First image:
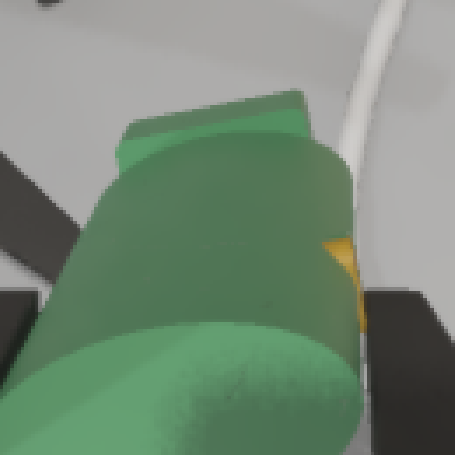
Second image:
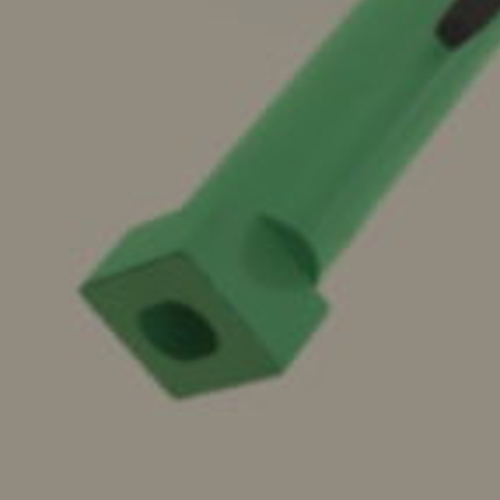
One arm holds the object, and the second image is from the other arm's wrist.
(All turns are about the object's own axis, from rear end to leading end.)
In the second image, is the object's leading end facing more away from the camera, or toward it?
Toward
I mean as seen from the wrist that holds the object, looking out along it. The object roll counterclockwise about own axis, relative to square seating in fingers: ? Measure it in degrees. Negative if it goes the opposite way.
11
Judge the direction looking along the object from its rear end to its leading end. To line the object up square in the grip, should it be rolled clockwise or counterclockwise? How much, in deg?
Clockwise, 11°
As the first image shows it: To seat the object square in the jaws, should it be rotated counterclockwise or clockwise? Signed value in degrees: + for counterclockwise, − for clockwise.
-11
